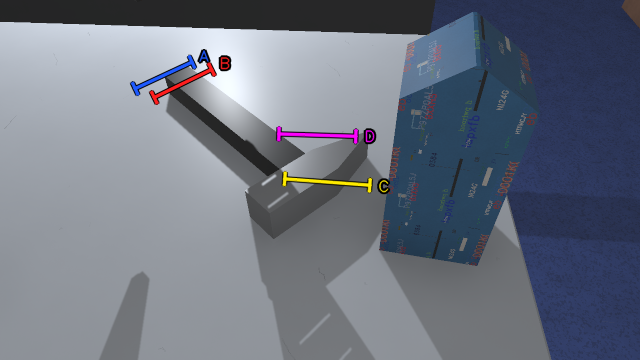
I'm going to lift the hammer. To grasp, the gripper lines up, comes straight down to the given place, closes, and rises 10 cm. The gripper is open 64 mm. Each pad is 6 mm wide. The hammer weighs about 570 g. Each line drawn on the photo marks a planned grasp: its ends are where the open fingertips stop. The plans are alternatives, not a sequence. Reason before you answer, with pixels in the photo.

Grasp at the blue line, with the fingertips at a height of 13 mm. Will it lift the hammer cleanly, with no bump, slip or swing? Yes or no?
Open fingertips: (135, 88) and (192, 62)
Way in: clear.
Between the pads: nothing. They close 6 mm to the side of it.
Answer: No

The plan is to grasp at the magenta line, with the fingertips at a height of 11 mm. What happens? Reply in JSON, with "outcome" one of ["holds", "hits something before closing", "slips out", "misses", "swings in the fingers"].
Open fingertips: (278, 133) and (355, 136)
Way in: a finger hits the hammer at (268, 126).
Answer: {"outcome": "hits something before closing"}
